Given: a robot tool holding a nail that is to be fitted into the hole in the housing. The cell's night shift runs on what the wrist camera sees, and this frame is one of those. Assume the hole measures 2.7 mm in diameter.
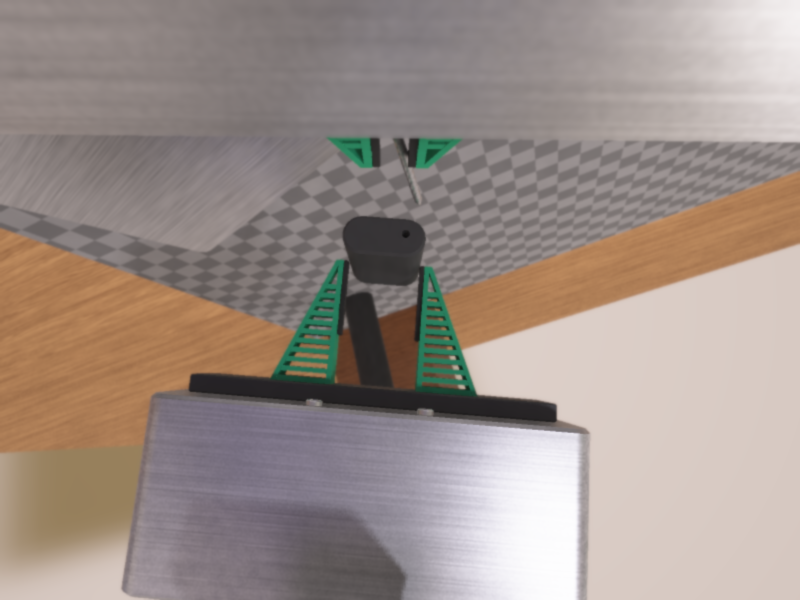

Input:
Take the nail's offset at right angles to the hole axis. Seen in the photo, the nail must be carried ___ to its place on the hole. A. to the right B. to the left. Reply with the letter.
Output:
B
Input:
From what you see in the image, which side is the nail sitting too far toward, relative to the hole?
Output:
The right
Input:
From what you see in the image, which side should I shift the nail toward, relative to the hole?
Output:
The left
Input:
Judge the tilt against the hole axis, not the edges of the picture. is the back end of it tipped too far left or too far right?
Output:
left
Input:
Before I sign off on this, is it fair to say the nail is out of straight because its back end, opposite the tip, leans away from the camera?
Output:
Yes
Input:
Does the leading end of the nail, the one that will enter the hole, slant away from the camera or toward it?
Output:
toward
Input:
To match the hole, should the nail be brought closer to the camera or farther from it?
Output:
Closer
